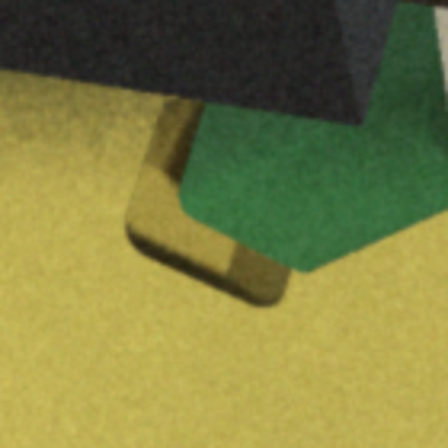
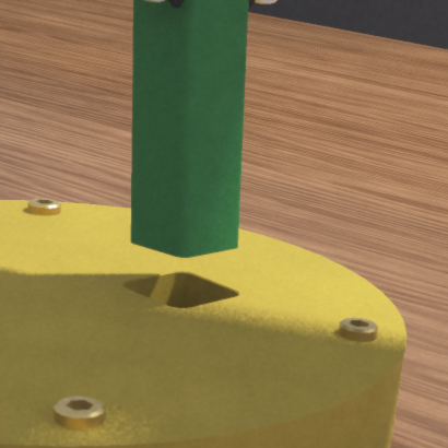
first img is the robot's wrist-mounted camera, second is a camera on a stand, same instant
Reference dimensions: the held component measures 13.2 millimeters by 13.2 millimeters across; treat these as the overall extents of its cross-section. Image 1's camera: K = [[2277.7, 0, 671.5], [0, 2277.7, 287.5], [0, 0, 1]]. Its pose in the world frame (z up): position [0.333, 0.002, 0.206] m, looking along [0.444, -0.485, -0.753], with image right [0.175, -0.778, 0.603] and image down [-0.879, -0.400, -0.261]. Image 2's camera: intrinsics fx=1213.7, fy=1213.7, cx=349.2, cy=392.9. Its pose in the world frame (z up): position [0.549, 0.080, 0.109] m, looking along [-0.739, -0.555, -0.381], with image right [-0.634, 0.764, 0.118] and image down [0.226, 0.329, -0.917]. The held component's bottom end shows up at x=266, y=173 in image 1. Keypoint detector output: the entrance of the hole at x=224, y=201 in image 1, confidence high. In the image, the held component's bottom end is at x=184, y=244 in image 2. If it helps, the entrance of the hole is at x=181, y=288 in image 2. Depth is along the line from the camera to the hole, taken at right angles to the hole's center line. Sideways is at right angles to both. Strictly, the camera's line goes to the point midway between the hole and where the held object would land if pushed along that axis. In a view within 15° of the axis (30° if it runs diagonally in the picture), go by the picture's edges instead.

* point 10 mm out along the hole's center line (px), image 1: x=282, y=164
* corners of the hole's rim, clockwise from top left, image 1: x=169, y=86, x=323, y=163, x=279, y=316, x=119, y=243
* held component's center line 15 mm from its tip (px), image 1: x=370, y=118
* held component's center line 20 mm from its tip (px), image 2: x=188, y=118
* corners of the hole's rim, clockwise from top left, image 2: x=116, y=283, x=183, y=269, x=244, y=294, x=178, y=309
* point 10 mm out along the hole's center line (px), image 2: x=185, y=229
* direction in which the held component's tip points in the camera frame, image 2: [-0.07, 0.93, 0.35]
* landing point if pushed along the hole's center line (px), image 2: x=181, y=288
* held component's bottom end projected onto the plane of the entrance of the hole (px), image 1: x=223, y=201
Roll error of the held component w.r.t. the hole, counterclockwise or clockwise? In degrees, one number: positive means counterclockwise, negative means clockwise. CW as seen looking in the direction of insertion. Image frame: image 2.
0
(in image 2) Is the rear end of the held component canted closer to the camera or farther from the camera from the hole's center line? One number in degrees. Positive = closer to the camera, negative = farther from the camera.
-2
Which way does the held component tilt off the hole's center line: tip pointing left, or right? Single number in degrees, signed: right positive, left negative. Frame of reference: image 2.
2
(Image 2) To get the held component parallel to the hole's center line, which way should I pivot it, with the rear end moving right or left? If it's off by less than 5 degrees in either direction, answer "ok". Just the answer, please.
ok
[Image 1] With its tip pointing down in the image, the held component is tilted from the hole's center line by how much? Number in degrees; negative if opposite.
-3
